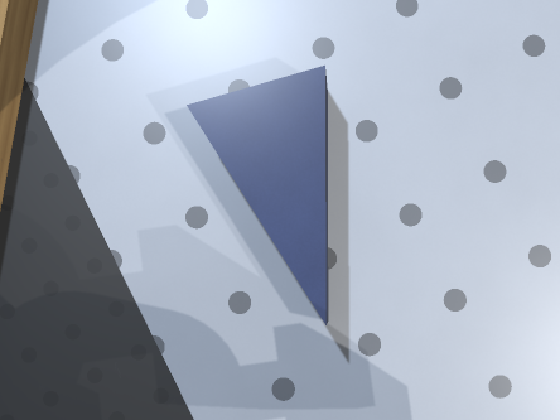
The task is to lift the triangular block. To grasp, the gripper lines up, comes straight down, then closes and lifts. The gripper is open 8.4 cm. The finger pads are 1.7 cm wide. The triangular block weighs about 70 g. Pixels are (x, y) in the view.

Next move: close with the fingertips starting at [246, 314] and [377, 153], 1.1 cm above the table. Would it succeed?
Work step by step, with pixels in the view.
Way in: clear.
The fingers overlap it by 1.9 cm from their tips.
Width at the pads: 3.8 cm
Once gripped, the pads press on it about 15° from head-on.
Weight: about 70 g
Center of mass: [283, 171], 2.7 cm horizontally from the middle of where it's gripped
The pads can hold that.
Answer: Yes.
